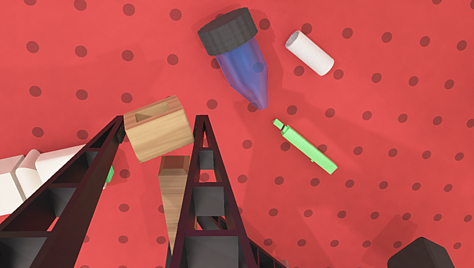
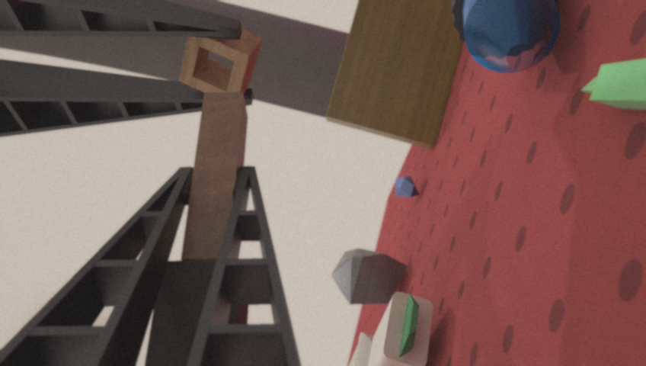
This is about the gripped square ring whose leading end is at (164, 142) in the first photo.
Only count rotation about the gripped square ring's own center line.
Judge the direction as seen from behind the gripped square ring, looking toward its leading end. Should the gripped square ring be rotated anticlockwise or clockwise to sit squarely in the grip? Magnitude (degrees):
Clockwise, 16°
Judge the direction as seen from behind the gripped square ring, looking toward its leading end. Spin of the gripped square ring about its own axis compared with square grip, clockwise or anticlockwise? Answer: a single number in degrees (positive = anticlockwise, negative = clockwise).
16
